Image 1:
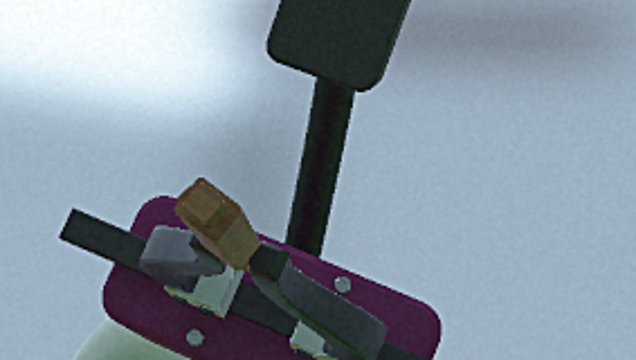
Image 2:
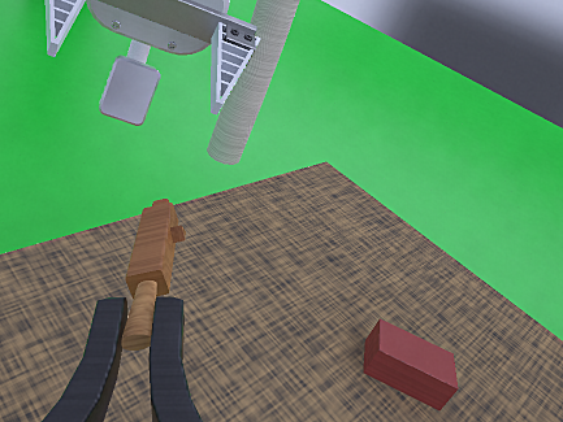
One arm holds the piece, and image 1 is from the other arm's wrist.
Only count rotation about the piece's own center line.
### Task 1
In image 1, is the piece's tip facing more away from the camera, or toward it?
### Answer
toward
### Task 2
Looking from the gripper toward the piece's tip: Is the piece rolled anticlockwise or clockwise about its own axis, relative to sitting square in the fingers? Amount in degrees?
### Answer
14.7 degrees anticlockwise
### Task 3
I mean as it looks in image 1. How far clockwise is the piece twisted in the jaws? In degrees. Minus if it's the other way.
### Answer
14.7
